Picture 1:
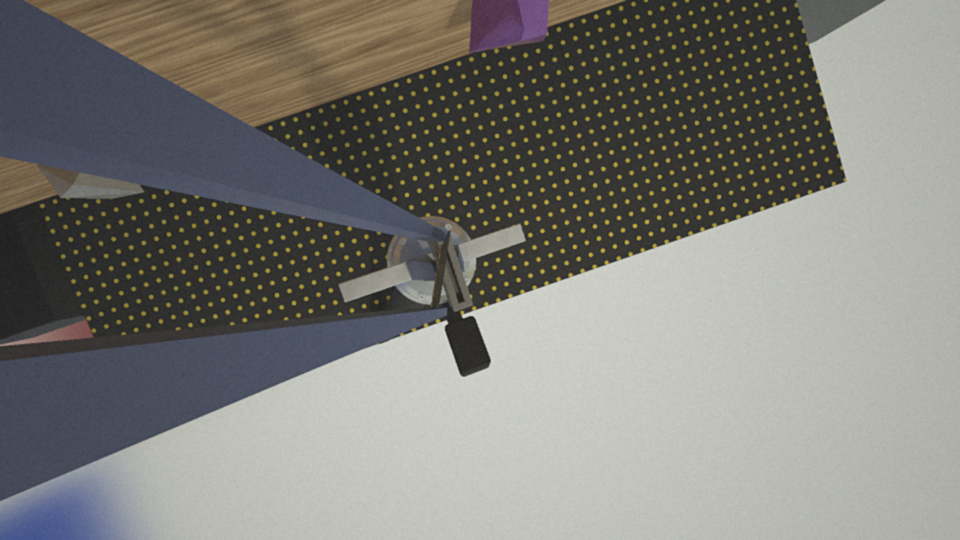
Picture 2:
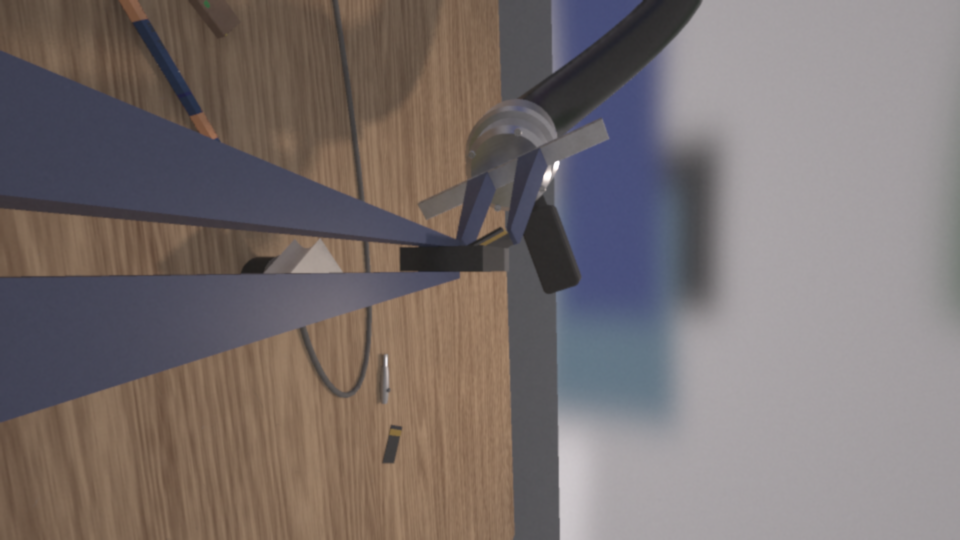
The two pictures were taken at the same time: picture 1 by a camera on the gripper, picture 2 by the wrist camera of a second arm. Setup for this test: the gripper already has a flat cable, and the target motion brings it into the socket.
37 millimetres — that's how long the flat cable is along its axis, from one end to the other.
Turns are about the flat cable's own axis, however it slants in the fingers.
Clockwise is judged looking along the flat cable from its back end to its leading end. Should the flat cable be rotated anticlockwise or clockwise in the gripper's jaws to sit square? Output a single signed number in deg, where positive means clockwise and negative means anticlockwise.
-8.1

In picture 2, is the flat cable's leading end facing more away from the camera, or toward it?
toward

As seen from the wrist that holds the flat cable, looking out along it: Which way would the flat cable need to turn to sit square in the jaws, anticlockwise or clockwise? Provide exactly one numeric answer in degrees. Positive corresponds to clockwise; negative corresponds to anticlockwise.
-8.1

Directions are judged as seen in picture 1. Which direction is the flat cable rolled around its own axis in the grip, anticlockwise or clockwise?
clockwise
